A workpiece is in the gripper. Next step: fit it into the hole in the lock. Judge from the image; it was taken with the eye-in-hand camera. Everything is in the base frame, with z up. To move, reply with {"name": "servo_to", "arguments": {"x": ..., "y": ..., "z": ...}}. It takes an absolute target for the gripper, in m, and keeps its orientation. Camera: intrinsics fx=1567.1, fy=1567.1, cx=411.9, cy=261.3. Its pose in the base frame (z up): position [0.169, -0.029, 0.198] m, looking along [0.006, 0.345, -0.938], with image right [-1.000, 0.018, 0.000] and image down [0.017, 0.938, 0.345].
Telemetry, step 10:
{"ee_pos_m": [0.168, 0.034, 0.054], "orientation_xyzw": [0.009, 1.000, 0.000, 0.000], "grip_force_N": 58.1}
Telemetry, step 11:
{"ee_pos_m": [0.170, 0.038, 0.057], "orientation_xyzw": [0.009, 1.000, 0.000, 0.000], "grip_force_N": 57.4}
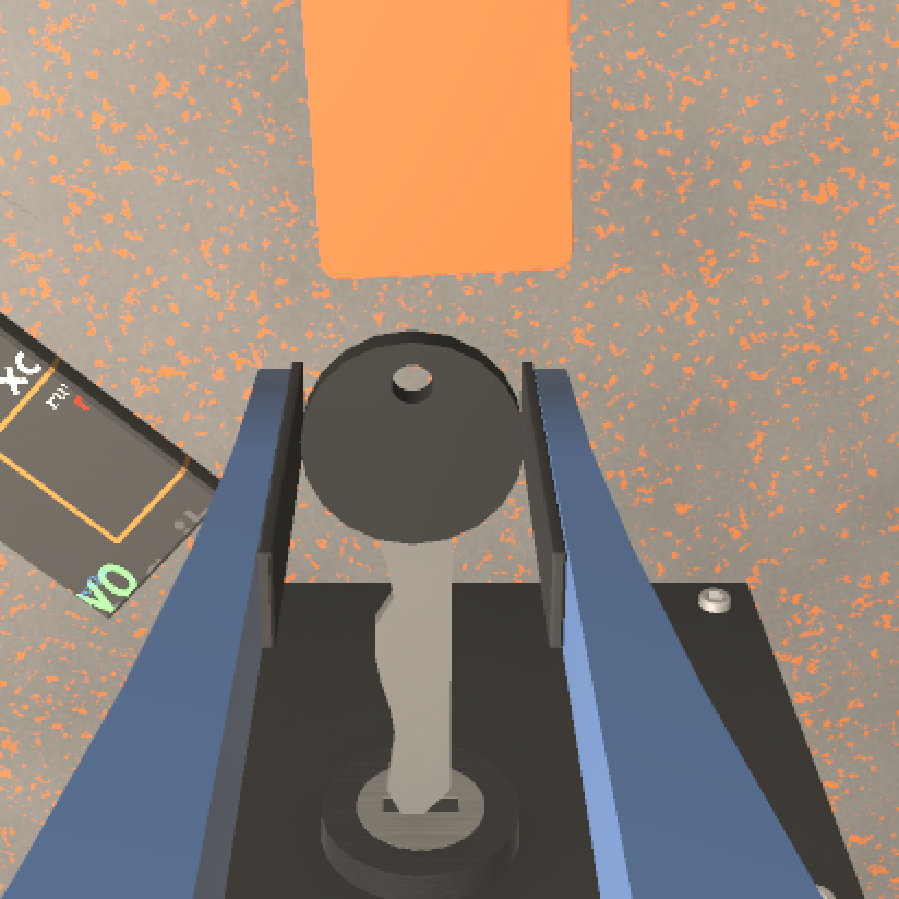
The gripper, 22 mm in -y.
{"name": "servo_to", "arguments": {"x": 0.170, "y": 0.016, "z": 0.057}}

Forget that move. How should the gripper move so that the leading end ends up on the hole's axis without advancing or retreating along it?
{"name": "servo_to", "arguments": {"x": 0.169, "y": 0.038, "z": 0.054}}

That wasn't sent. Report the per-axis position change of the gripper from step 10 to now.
[0.002, 0.004, 0.003]
